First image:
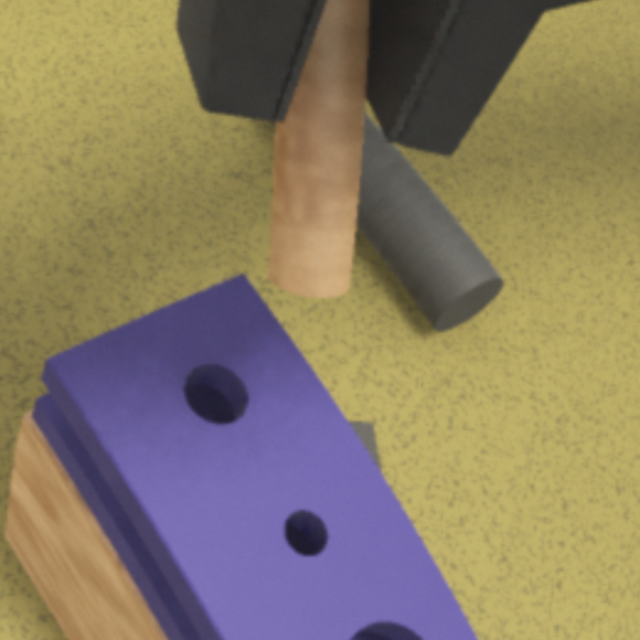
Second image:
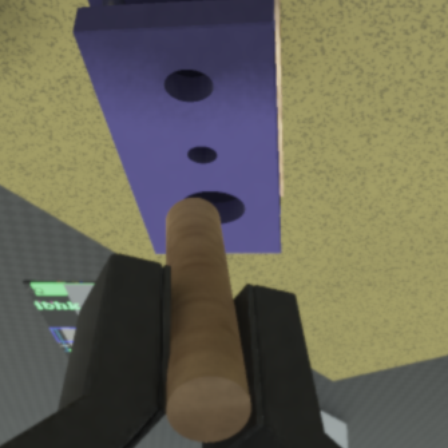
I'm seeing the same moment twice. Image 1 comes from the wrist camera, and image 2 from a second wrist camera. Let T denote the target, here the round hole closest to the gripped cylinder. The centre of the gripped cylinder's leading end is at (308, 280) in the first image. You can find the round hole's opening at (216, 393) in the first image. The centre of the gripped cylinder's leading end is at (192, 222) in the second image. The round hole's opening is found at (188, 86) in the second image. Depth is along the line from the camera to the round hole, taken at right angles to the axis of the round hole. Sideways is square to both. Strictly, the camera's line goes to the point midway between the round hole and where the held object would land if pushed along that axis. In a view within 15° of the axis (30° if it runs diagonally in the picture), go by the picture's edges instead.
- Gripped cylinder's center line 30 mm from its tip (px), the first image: (322, 45)
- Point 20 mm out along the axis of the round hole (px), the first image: (257, 329)
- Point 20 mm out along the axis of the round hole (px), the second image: (182, 164)
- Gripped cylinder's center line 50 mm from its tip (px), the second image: (208, 406)
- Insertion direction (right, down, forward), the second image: [0.05, -0.85, 0.52]
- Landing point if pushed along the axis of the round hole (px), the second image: (201, 88)
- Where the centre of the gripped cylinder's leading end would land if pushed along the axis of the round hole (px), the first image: (232, 392)
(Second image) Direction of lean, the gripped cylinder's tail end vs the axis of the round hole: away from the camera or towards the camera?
Towards
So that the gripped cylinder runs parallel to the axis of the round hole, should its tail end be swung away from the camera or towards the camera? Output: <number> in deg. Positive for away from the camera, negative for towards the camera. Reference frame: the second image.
34
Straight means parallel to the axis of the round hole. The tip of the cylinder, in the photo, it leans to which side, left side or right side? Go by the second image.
left
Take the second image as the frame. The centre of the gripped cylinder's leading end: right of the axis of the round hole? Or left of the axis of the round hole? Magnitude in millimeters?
Right, 2.7 mm
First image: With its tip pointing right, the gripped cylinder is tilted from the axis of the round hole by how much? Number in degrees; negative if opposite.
25
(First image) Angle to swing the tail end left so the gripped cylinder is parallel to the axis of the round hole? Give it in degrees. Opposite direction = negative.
-25
